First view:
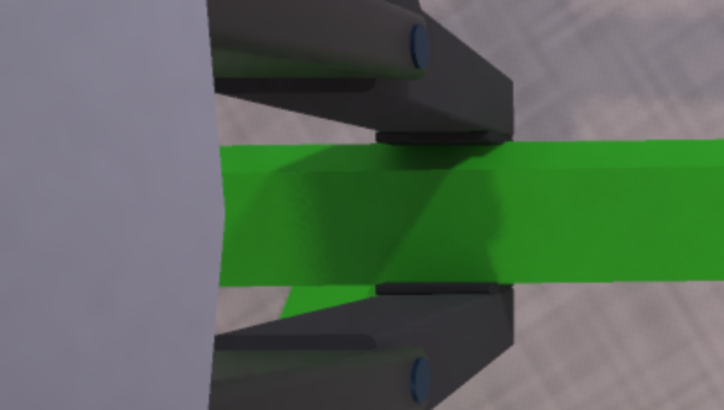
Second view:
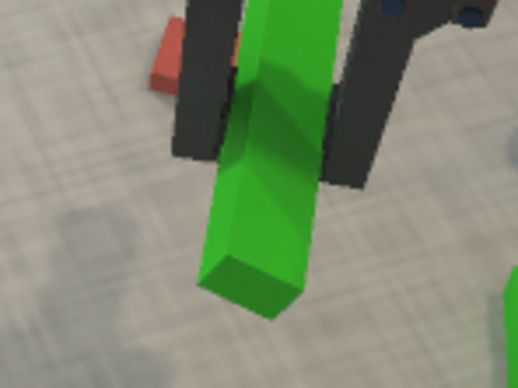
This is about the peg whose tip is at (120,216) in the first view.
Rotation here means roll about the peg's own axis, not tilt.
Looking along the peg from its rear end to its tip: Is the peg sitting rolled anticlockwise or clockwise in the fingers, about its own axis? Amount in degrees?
22.5 deg anticlockwise
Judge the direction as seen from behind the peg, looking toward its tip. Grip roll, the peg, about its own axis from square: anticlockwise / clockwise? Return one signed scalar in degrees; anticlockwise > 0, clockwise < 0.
+22.5
